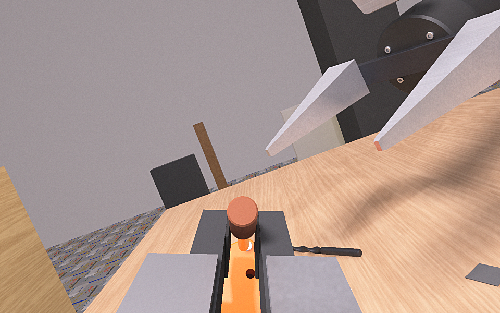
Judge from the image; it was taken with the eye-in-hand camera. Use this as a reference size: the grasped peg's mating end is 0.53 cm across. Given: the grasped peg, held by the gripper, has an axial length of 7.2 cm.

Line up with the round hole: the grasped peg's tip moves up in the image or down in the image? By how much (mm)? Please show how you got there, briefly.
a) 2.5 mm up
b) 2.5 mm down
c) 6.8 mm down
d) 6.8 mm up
Tip at (243, 245), round hole at (250, 273)
Gap along the axis ≈ 43.7 mm
Pushed straight in, it lands at (243, 261)
Its miss has a component of 11.9 px up in the image
Scale that way ≈ 1.74 px/mm
Offset = 11.9 / 1.74 = 6.8 mm
=> c

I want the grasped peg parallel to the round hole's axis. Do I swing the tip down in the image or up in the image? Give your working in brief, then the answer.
Tip at (243, 245)
50 mm back along its center line: (243, 225)
If it were straight, that would be at (244, 216)
The difference has a component of 9.2 px down in the image
At about 2.7 px/mm, that's 9.2 / 2.7 = 3.4 mm
Its back end leans asin(3.4 / 50) = 4° that way, so its tip points up in the image
=> Down

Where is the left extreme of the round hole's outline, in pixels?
(245, 273)

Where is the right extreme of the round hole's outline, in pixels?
(255, 273)

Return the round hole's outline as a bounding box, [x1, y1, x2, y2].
[245, 268, 255, 278]

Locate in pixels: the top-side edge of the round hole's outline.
(250, 268)

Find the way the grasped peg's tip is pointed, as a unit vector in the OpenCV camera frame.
[-0.01, 0.38, 0.93]

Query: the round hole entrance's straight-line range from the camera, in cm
22.2 cm

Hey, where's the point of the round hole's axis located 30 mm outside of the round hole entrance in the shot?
(251, 264)

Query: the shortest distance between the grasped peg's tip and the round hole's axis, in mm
8.2
